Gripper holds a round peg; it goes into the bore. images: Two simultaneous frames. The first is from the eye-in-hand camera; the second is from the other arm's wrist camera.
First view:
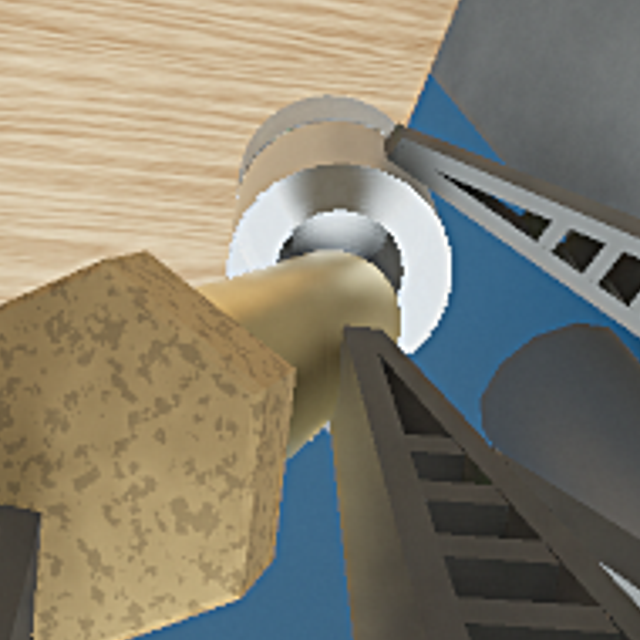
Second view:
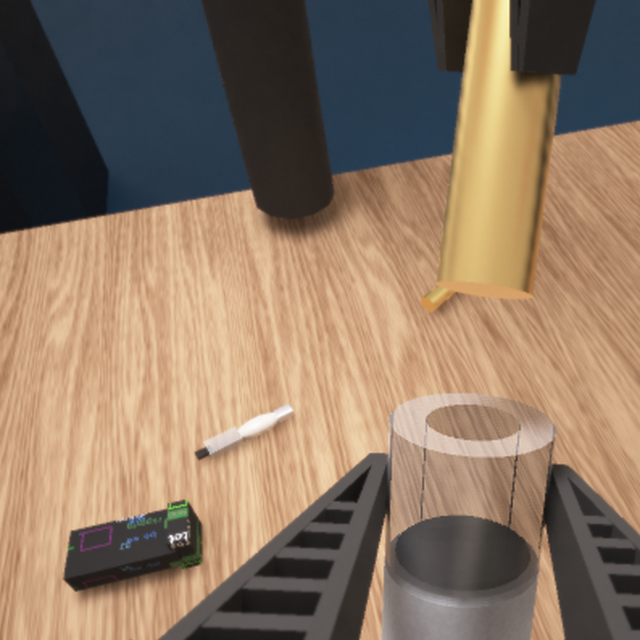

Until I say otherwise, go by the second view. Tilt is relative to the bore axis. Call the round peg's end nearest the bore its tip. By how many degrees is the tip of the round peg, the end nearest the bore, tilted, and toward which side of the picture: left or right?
3° to the left

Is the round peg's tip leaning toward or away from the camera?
It's leaning toward the camera.

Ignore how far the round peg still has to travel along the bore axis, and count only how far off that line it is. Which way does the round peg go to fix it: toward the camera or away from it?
Toward the camera, 2.2 mm.

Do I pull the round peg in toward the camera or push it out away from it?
Pull it in toward the camera, 2.2 mm.

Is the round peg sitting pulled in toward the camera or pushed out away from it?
Pushed out away from the camera, 2.2 mm.
